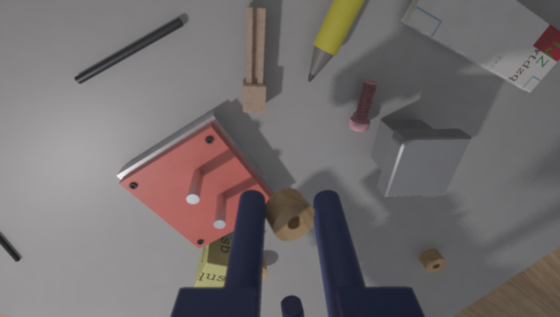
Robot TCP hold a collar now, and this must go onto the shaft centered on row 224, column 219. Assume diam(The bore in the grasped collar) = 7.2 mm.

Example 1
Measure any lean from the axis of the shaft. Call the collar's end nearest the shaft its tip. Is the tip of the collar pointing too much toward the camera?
No
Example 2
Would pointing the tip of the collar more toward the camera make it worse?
No
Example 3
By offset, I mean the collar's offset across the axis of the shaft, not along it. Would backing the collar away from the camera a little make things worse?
No
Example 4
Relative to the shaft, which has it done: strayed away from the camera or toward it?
toward
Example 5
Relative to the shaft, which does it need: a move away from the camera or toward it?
away
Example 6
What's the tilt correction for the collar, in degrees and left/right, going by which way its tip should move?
15° right
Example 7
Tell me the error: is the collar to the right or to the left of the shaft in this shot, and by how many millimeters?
To the right, 32.9 millimeters
